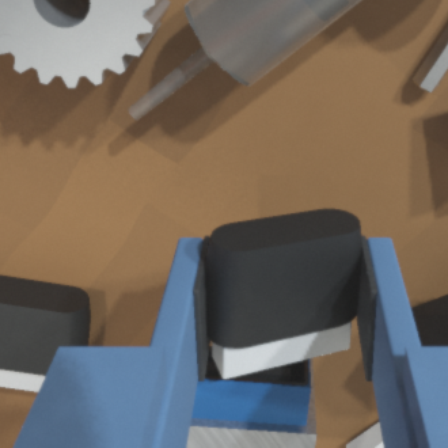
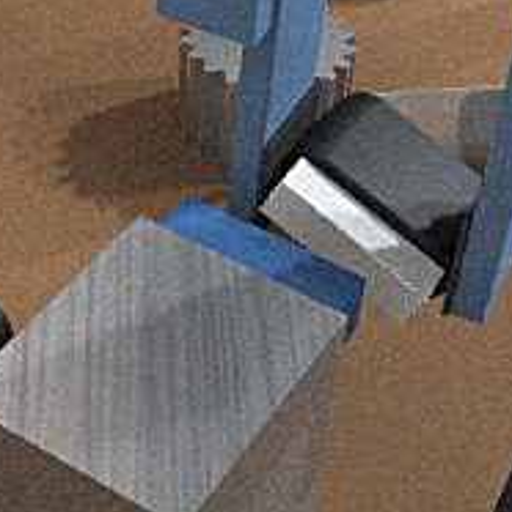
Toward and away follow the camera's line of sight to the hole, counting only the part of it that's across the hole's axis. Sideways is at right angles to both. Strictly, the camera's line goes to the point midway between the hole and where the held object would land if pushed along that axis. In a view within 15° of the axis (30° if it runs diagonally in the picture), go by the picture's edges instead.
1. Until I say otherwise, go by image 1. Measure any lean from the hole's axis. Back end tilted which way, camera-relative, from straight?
Away from the camera.
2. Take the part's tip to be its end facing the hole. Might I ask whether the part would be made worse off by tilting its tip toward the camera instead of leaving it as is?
Yes
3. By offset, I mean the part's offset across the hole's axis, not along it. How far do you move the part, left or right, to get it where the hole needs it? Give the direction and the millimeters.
9 mm left
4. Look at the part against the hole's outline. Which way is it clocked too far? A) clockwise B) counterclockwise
B
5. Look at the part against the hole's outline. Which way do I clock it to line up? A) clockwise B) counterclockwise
A
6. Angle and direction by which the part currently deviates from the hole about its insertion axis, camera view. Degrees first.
22° counterclockwise
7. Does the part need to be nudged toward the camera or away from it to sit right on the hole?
Away from it
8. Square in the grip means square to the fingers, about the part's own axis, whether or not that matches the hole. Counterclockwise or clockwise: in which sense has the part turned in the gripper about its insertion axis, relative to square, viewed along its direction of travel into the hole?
Counterclockwise
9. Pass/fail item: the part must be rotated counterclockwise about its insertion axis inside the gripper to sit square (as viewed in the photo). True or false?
False
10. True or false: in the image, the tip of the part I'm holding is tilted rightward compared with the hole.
True
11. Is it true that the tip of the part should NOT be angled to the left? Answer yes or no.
no
